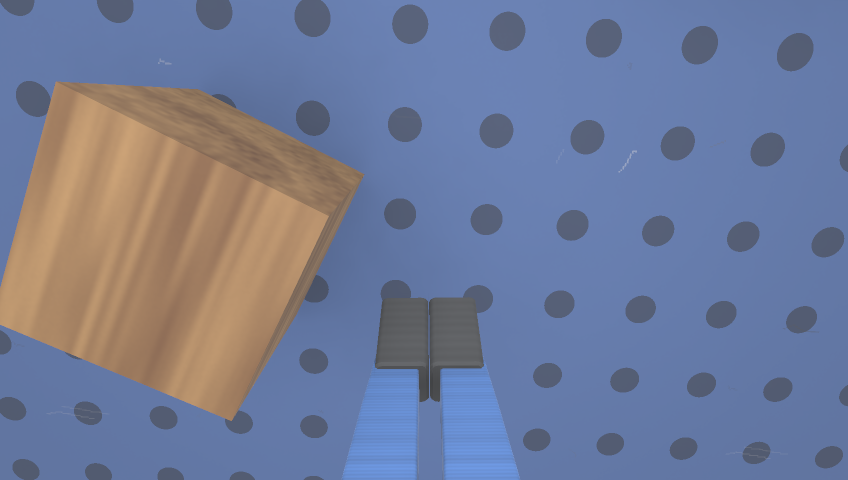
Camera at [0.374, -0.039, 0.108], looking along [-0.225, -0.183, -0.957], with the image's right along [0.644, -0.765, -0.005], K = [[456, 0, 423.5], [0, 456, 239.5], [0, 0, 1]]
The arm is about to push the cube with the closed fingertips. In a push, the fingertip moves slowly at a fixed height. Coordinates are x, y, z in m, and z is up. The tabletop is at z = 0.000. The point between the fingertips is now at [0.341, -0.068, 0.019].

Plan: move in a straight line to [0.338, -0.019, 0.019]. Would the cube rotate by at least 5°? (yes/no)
yes

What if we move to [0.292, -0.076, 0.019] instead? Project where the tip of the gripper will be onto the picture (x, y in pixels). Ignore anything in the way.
[324, 475]
